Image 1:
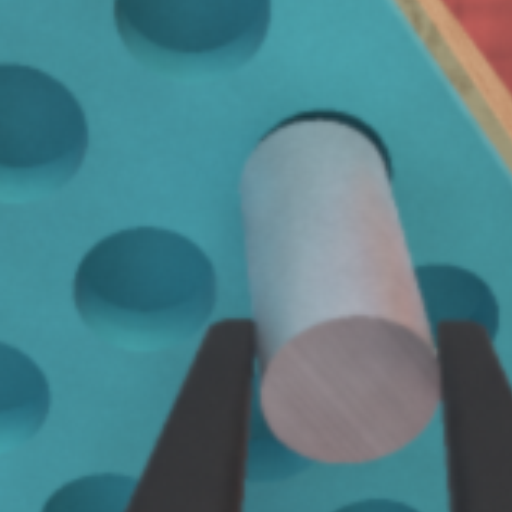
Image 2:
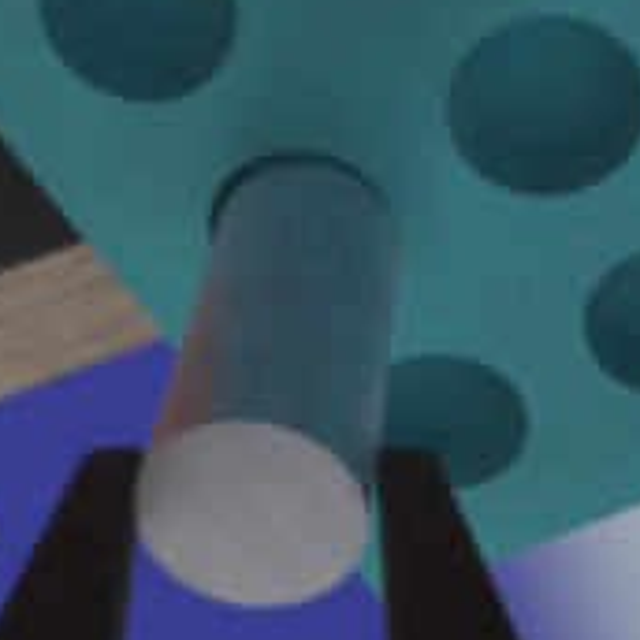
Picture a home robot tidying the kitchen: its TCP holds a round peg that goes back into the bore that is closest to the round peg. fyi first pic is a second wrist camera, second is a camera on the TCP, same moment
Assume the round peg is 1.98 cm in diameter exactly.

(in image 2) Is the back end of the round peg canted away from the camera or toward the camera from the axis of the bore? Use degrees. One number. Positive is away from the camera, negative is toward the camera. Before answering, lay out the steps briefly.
If it were straight, the round peg would be seen about 33° from end-on
It's seen about 30° from end-on
Its back end leans 33 - 30 = 3° toward the camera, so its tip points away from the camera
Final answer: -3
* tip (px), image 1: (313, 186)
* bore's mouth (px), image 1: (320, 177)
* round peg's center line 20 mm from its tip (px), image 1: (328, 266)
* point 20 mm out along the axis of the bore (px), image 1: (336, 248)
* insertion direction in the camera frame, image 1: [-0.12, -0.44, 0.89]
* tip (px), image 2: (308, 248)
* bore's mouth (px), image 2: (300, 233)
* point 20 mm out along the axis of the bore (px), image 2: (277, 342)
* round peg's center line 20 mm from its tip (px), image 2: (285, 353)
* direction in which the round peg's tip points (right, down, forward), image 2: [0.12, -0.58, 0.80]
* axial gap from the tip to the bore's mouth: 2.8 mm
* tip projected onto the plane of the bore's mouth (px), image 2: (311, 234)
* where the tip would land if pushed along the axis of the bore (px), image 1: (311, 177)
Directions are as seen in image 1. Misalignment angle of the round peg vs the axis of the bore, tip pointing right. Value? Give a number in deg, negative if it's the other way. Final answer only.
+1
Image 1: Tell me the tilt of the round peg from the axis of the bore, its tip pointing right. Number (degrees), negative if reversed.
+1
